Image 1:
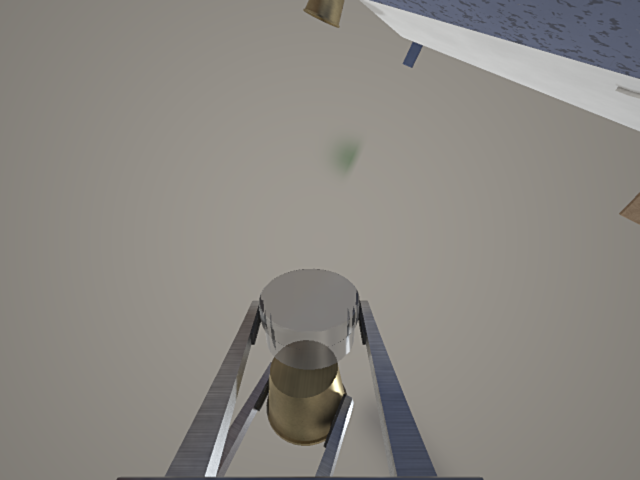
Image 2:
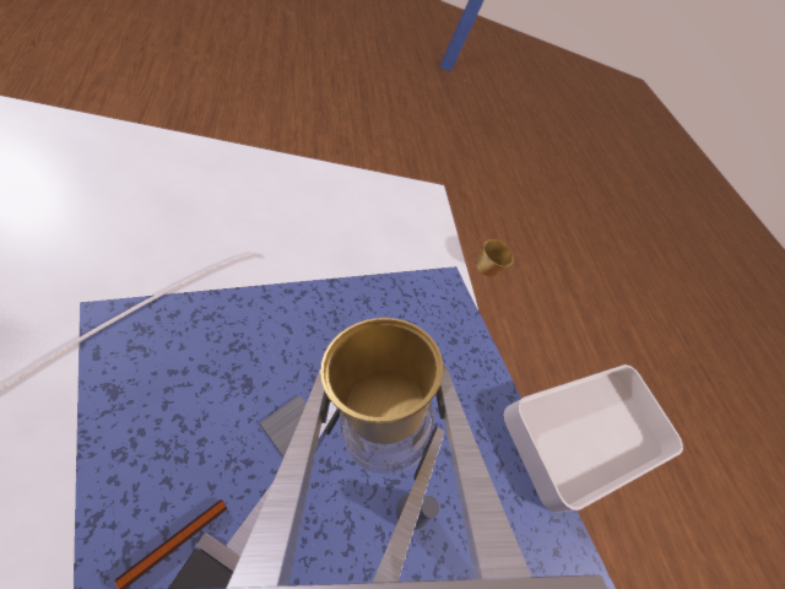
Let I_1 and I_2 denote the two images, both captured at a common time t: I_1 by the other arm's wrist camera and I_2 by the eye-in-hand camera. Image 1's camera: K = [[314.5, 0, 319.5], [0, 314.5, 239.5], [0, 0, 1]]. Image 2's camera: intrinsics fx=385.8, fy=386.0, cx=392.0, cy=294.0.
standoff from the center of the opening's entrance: 18.5 mm
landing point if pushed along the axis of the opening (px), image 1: (303, 342)
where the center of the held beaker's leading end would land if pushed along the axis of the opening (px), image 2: (386, 420)
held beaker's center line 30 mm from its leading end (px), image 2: (382, 368)
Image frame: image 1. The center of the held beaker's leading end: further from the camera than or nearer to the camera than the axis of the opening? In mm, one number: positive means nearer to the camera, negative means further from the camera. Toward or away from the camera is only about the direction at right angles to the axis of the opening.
6.1
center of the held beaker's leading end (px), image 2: (385, 404)
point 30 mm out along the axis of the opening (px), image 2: (383, 378)
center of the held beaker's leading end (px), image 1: (304, 366)
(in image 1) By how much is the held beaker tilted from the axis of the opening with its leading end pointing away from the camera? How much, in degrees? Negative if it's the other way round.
-2.1
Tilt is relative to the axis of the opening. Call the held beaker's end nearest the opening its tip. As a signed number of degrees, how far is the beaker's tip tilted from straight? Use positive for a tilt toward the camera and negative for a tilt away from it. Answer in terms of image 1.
+2.1°
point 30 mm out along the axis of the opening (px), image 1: (311, 371)
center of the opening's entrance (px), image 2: (386, 407)
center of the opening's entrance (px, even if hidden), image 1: (310, 333)
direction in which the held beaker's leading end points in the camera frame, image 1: [-0.04, -0.87, -0.50]
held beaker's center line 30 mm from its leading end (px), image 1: (307, 399)
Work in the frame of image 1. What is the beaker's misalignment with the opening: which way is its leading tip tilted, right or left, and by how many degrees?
Left, 1.9 degrees
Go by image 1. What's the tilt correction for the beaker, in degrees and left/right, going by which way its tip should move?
1.9° right
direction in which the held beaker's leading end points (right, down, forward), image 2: [0.03, 0.70, 0.71]
